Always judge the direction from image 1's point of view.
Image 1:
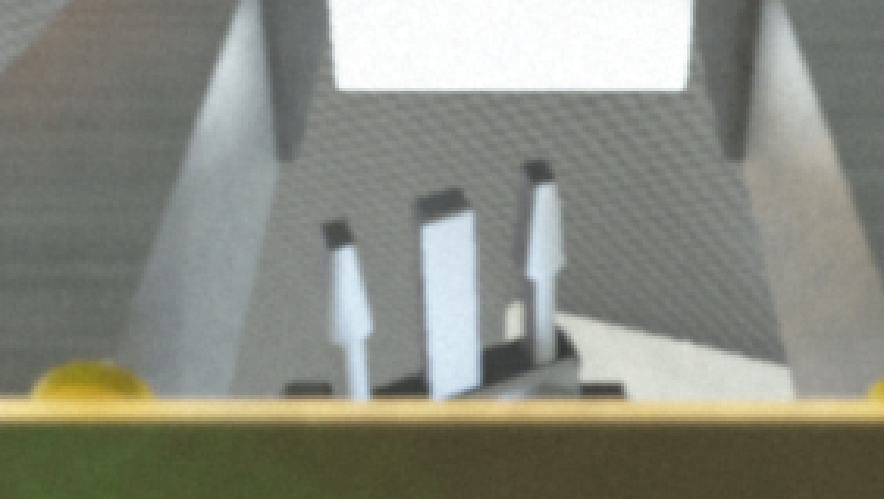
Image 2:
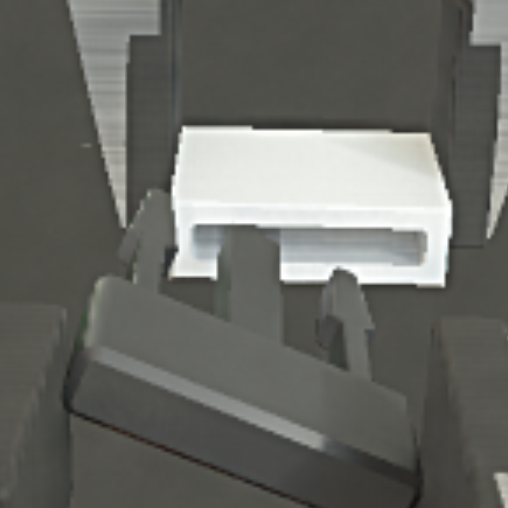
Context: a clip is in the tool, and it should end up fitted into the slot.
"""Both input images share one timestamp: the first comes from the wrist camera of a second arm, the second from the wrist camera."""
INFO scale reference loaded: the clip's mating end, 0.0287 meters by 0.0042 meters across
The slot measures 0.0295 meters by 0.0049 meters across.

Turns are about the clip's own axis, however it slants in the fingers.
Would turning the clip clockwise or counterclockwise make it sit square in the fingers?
clockwise
